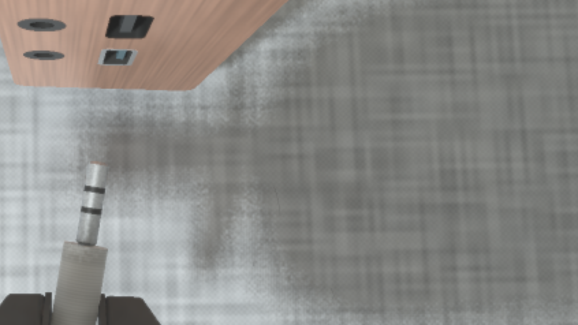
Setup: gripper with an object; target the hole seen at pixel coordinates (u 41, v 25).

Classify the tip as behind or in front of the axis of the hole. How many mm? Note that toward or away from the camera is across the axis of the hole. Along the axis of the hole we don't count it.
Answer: Behind, 2 mm
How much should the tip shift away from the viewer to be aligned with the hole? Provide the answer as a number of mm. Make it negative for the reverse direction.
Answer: -2
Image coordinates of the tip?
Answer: (99, 161)
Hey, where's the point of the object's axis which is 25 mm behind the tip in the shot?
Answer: (75, 311)
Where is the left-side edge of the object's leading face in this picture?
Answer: (91, 160)
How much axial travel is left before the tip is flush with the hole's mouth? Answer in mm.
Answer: 22 mm
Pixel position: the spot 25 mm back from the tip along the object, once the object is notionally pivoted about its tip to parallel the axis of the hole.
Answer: (95, 314)
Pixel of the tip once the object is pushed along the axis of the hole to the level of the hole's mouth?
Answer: (102, 30)
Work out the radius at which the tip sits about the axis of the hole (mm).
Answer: 11 mm
